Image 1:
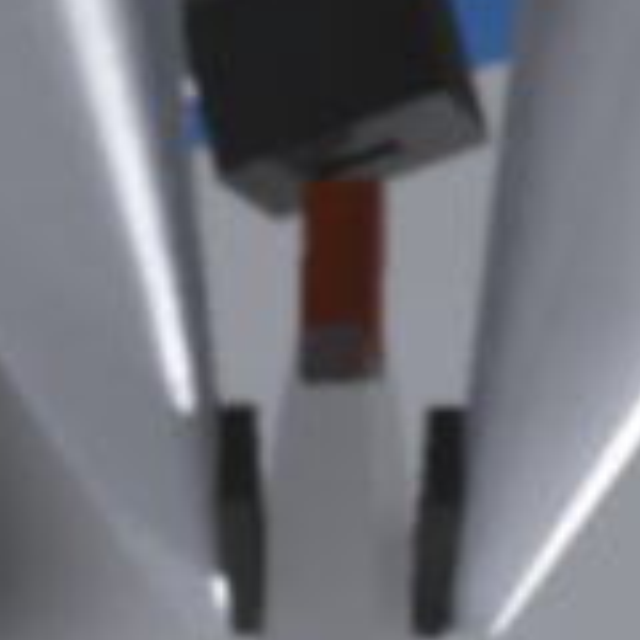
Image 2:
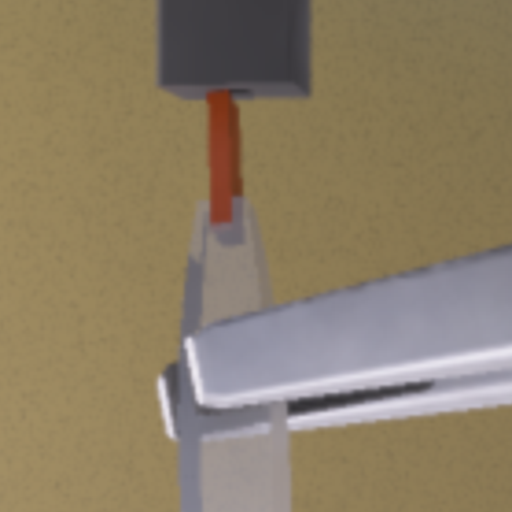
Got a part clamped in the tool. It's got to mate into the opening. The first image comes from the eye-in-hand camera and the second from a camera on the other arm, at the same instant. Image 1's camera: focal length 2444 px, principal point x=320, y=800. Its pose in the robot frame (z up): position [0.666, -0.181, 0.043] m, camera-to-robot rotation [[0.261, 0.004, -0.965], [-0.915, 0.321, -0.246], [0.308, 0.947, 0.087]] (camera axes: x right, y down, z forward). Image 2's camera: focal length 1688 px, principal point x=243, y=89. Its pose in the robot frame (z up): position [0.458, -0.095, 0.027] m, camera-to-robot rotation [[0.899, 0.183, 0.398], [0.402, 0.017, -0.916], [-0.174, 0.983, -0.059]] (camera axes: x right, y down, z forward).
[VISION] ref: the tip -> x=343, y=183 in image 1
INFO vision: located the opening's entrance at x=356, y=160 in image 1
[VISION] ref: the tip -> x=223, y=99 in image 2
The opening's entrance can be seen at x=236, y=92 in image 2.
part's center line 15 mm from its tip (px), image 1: x=341, y=415
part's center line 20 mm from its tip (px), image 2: x=230, y=322
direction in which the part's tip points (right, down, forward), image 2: [-0.04, -0.94, 0.35]
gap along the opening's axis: 0.8 mm
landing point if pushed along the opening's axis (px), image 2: x=223, y=90
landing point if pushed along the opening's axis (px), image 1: x=340, y=171
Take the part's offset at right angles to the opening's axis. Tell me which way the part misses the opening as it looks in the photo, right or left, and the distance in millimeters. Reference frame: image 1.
Left, 1.2 millimeters
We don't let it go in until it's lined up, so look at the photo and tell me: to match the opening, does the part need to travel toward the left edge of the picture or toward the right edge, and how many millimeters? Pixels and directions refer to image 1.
Toward the right edge, 1.2 mm
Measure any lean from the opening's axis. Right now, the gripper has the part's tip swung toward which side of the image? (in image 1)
Right
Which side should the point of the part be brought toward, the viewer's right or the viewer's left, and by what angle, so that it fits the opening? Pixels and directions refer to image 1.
The viewer's left, 15°
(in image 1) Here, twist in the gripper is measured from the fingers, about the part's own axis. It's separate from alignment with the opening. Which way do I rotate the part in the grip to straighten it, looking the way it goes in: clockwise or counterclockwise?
clockwise
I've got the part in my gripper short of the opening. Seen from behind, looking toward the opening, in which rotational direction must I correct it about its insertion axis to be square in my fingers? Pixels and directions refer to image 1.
Clockwise
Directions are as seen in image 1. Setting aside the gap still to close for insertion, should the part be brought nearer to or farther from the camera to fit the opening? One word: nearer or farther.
nearer
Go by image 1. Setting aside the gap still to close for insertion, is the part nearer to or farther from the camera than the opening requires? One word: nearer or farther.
farther
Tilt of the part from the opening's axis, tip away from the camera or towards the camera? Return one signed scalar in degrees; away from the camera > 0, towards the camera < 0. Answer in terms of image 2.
15
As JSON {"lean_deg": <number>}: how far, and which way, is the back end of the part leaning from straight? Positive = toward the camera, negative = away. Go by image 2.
{"lean_deg": 15}
